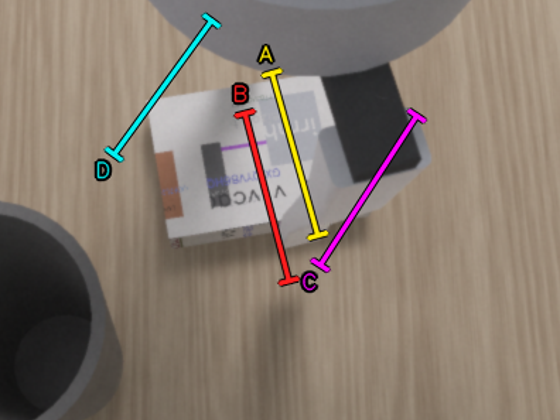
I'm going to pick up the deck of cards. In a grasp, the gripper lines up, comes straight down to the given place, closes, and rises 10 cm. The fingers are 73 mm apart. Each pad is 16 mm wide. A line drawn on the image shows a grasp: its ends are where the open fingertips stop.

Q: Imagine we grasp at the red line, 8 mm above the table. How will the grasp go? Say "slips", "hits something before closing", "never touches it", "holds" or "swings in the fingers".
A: hits something before closing
